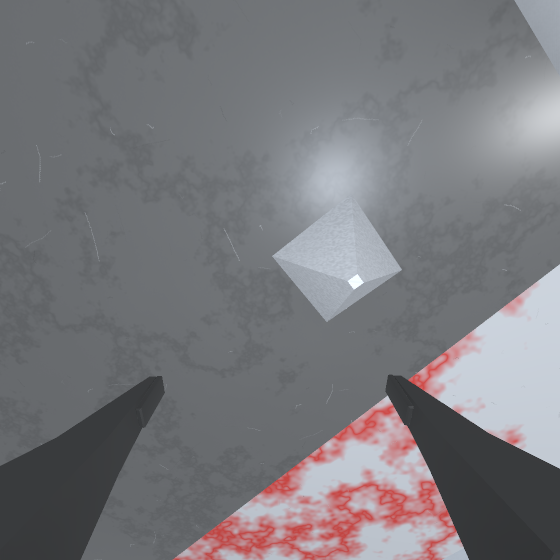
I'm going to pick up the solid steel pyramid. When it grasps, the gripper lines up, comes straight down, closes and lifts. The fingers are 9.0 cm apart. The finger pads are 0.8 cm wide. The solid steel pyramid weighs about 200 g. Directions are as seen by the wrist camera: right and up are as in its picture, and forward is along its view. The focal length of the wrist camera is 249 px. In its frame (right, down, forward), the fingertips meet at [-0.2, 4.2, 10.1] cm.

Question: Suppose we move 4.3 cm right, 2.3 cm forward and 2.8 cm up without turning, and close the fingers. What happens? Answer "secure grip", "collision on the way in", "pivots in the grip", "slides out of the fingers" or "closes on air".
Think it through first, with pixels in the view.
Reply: Open fingertips: [273, 308] and [453, 307]
Their height above the table: 1.0 cm
Way in: clear.
The fingers overlap it by 0.7 cm from their tips.
They meet a corner or a slope.
That's too steep for friction to hold.
Answer: slides out of the fingers

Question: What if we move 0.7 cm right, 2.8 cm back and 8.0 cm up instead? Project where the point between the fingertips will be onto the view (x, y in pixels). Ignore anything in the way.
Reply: [298, 148]

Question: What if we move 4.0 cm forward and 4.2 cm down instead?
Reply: [277, 427]
